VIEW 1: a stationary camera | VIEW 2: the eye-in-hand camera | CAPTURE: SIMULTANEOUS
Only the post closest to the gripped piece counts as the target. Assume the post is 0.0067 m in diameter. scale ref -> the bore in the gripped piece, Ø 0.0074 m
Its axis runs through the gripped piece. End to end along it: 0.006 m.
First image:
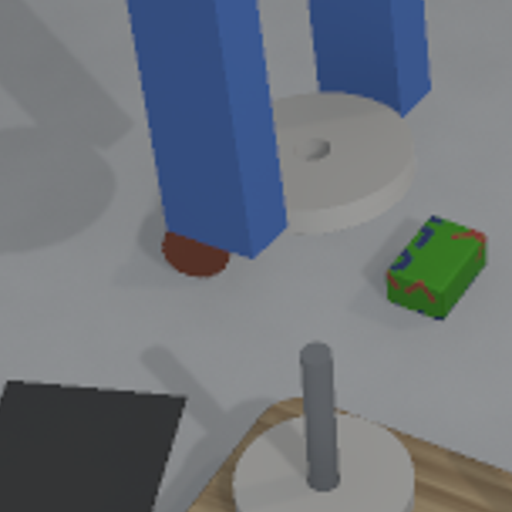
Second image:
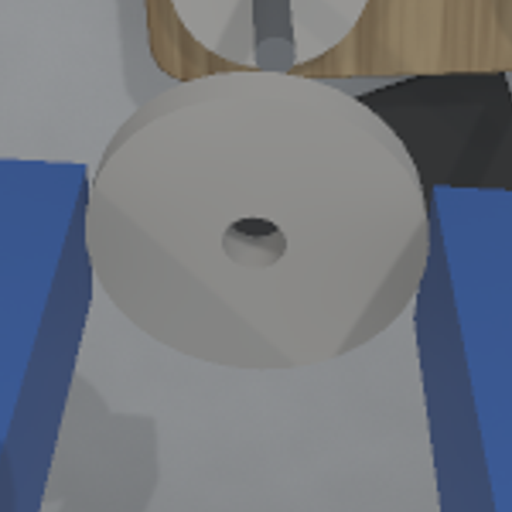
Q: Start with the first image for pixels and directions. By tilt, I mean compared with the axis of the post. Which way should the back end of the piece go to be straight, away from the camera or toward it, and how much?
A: Toward the camera, 5 degrees.

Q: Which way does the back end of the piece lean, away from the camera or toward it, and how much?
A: Away from the camera, 5 degrees.

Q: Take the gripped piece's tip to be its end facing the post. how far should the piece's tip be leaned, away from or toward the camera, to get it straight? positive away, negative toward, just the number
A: +5°

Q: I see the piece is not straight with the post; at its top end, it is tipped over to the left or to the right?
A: It is tipped to the left.

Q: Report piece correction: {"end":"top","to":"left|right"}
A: {"end":"top","to":"right"}

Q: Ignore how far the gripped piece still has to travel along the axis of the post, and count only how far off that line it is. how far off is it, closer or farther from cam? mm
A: farther, 3.1 mm

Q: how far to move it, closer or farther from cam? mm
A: closer, 3.1 mm

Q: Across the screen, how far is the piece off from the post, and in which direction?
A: 1.9 mm to the right
